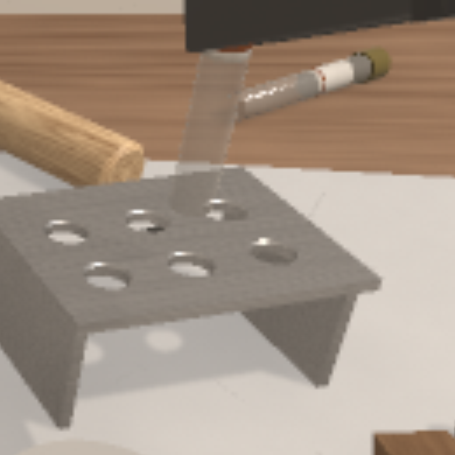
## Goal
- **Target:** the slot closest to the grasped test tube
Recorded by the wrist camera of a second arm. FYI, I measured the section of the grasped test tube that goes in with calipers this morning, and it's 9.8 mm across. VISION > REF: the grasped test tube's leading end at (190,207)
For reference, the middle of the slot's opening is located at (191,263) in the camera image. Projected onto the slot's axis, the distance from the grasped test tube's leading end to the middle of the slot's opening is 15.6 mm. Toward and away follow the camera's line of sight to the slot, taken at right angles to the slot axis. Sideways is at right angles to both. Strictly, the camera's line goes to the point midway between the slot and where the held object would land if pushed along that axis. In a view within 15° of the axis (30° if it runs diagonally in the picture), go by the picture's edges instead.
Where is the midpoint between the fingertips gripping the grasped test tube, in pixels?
(224,20)
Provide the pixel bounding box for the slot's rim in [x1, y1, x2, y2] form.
[168, 252, 213, 275]
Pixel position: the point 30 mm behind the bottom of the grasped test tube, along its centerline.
(218,85)
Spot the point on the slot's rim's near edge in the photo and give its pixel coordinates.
(188,274)
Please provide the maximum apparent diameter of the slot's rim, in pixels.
46 px
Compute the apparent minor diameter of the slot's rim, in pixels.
21 px
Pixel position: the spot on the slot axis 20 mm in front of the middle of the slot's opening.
(208,188)
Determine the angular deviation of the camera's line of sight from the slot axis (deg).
61°
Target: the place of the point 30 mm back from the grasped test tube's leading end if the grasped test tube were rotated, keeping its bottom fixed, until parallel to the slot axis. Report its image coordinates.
(218,85)
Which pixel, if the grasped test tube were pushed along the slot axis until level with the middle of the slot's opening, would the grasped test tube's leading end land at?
(177,265)
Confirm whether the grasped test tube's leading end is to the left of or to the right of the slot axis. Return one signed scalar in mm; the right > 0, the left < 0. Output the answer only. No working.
-3.0
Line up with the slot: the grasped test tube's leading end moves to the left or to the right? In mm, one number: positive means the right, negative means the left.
3.0
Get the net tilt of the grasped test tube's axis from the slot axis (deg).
0°
